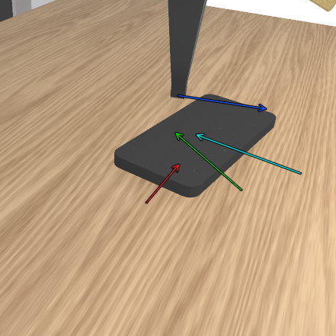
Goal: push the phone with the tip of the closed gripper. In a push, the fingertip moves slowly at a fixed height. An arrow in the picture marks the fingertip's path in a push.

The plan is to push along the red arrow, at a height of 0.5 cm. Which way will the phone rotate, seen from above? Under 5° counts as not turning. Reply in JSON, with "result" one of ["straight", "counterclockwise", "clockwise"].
{"result": "straight"}
